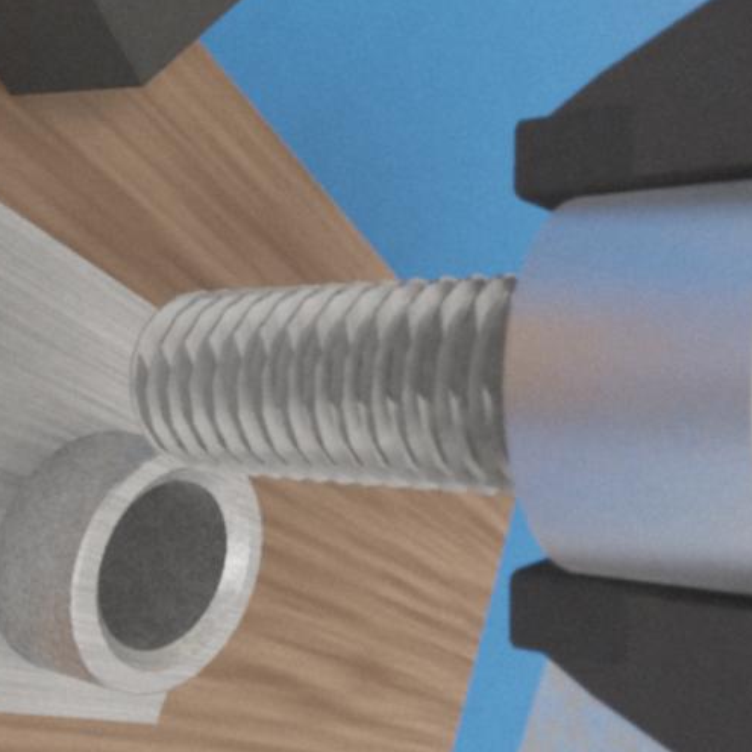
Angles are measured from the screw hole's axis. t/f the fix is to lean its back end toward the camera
false
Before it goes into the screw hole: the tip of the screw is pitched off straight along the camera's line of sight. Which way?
Away from the lens
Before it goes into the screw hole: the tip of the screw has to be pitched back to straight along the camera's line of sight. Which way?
Toward the lens
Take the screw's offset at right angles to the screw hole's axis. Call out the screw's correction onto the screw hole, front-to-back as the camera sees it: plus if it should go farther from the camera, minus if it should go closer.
+10.9 mm
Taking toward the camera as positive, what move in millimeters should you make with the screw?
-10.9 mm
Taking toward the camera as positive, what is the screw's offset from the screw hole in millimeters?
10.9 mm
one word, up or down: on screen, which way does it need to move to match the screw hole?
down
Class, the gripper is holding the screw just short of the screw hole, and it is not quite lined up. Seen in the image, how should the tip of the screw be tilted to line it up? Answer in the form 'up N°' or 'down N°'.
up 3.2°
